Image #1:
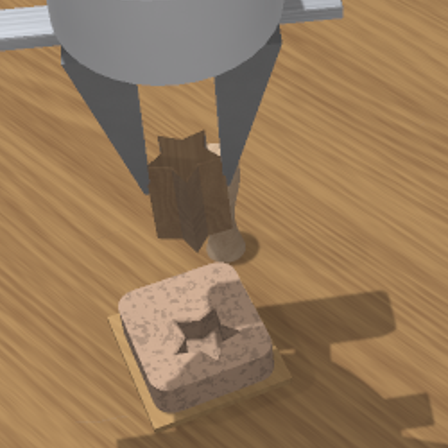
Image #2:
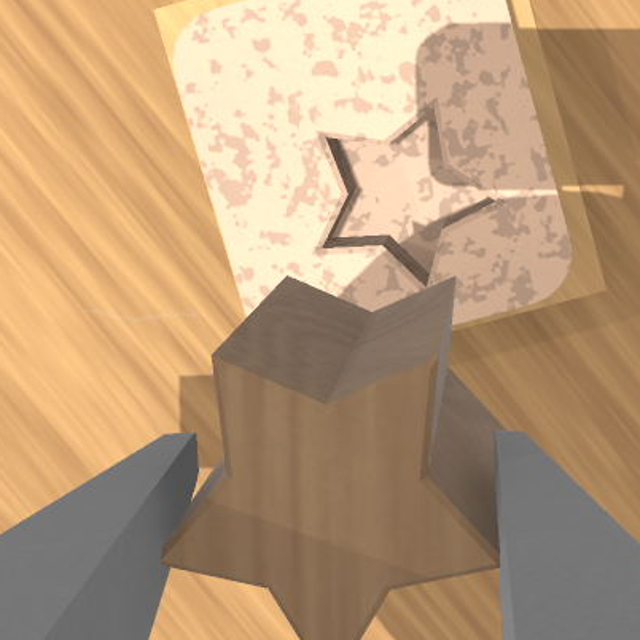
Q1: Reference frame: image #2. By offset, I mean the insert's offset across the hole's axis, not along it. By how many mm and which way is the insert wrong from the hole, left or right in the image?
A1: 3.4 mm right

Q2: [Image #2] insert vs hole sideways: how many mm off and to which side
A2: 3.4 mm, right

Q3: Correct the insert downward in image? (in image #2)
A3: No

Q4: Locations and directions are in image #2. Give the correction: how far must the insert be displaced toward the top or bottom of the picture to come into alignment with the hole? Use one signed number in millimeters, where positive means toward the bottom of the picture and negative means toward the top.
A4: -12.4 mm

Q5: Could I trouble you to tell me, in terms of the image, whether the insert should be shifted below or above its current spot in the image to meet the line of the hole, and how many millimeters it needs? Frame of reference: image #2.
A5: Above, 12.4 mm

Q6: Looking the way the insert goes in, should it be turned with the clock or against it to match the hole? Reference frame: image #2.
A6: Against it
